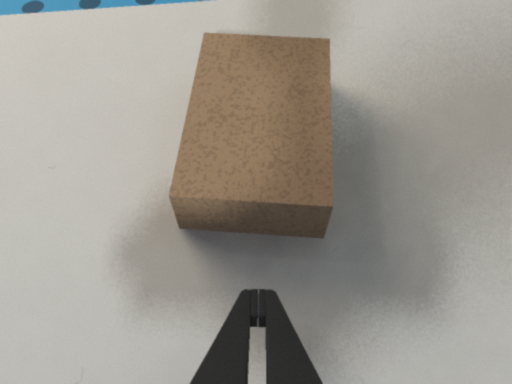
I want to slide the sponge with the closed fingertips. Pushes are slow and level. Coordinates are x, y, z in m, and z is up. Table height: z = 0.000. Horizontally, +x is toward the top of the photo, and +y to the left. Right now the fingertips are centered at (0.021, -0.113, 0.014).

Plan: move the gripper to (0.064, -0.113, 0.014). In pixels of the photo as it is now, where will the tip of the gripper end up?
(258, 189)

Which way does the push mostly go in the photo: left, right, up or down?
up

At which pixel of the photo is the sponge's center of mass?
(259, 127)

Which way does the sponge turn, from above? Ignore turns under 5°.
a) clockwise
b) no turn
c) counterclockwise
b

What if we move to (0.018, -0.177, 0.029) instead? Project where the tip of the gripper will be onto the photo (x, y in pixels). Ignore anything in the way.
(465, 286)

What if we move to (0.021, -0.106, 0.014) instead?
(237, 294)
